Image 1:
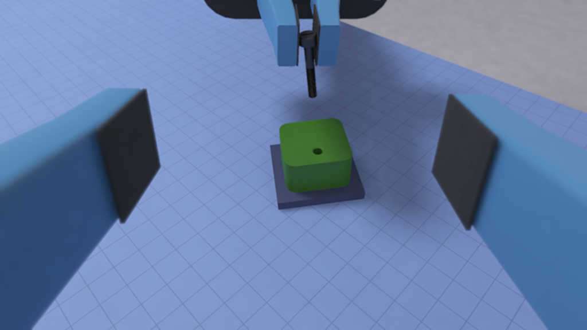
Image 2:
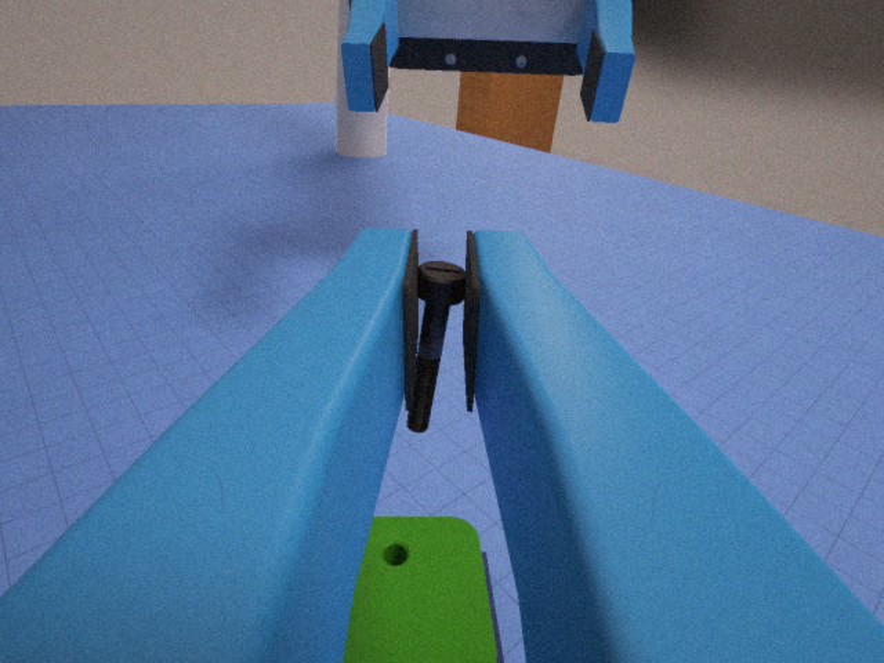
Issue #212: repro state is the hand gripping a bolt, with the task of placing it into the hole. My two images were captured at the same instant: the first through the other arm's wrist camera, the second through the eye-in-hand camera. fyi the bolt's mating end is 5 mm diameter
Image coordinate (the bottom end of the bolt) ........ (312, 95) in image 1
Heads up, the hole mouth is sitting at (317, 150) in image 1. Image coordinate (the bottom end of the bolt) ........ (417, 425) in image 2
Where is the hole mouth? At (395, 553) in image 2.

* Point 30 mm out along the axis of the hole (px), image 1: (318, 113)
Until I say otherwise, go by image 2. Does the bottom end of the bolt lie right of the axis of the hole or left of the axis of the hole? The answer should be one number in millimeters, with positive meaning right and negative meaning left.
3.2
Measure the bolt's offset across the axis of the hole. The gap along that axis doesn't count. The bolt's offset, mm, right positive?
3.2 mm
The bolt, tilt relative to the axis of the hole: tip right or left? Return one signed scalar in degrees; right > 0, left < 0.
-4
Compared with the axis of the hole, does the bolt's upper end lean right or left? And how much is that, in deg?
Right, 4 degrees
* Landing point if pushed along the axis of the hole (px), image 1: (312, 151)
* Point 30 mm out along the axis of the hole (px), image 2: (400, 468)
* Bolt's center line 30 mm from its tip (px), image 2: (437, 304)
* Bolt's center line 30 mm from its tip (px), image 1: (308, 47)
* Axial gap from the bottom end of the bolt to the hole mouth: 42.9 mm
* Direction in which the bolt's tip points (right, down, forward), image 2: [-0.15, 0.86, 0.49]
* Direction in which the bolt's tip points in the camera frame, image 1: [0.11, 0.70, 0.71]
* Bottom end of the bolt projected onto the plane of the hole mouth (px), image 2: (407, 553)
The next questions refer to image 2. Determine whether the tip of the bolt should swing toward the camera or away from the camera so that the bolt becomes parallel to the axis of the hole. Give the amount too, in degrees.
0 degrees
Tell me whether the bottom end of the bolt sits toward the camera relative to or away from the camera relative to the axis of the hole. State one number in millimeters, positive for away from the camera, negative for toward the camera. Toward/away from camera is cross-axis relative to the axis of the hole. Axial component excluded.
0.1
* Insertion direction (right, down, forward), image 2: [-0.08, 0.87, 0.49]
